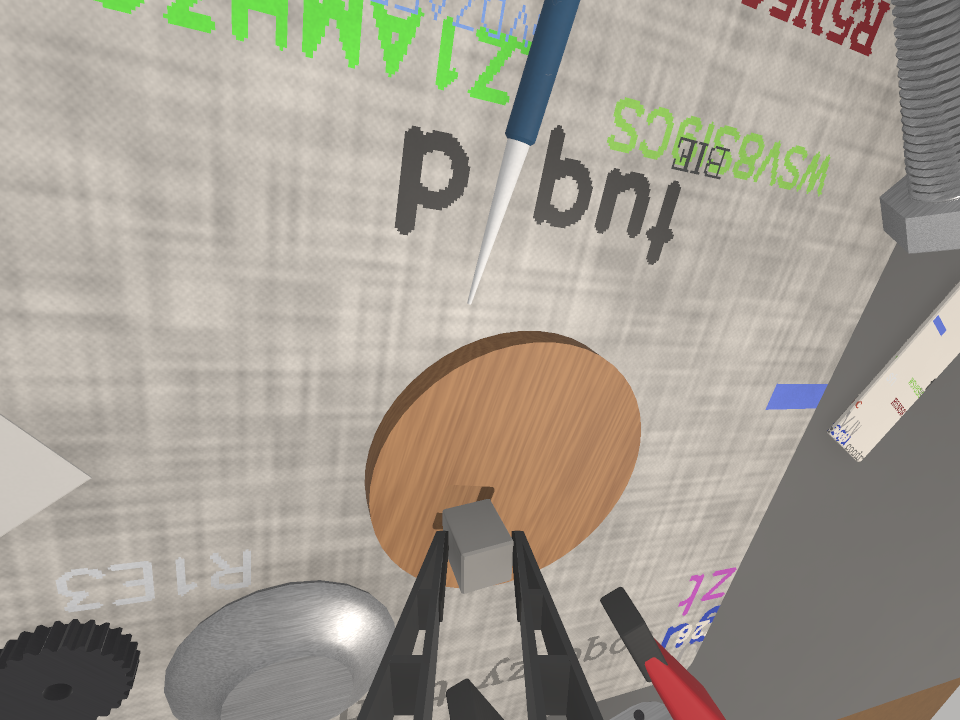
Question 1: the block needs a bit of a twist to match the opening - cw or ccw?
cw
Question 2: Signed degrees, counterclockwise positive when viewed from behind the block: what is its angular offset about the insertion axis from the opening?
+18
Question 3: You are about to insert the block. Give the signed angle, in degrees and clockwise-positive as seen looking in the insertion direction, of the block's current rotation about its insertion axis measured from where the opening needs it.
-18°
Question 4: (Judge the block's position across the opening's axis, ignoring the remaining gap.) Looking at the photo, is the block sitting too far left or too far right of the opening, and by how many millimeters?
Too far left, 1.3 mm
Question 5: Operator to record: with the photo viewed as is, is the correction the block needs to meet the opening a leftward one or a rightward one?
Rightward
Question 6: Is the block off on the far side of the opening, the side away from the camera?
Yes
